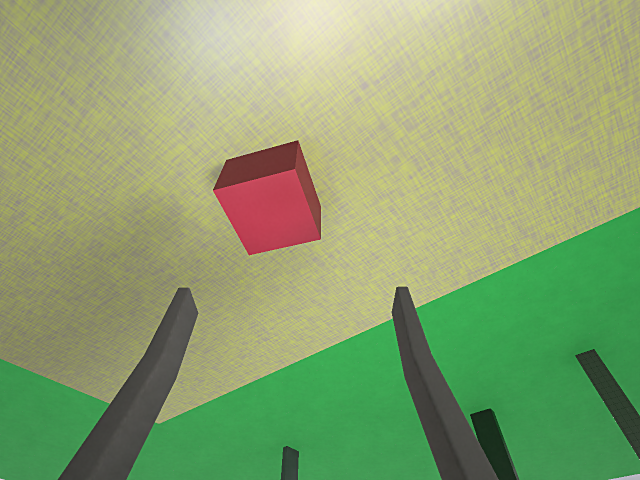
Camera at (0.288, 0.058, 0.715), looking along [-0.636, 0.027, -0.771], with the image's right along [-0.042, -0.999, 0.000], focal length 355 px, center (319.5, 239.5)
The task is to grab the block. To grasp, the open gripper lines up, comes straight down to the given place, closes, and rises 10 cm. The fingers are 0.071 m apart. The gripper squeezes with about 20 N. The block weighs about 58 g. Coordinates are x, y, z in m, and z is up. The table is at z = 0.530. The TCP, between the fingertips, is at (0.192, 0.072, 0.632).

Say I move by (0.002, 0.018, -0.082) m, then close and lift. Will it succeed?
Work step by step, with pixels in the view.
Open fingertips: (201, 180) and (335, 180)
Their height above the table: 0.020 m
Way in: clear.
The fingers overlap it by 0.013 m from their tips.
Width at the pads: 0.046 m
Once gripped, the pads press on it about 5° from head-on.
Weight: about 58 g
Center of mass: (272, 199), 0.015 m horizontally from the middle of where it's gripped
The pads can hold that.
Answer: Yes.
